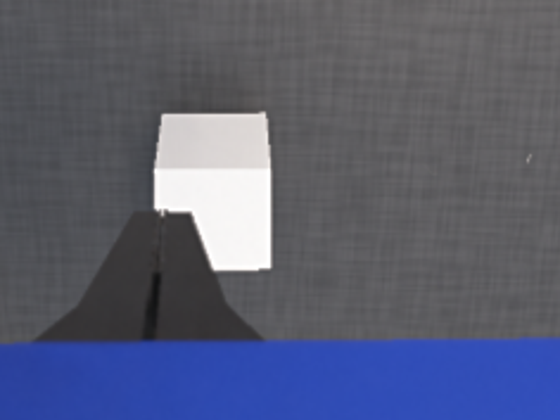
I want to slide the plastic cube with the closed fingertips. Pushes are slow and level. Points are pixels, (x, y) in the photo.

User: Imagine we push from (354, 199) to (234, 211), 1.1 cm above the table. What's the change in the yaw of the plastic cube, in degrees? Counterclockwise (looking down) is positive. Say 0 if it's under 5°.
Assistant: -34
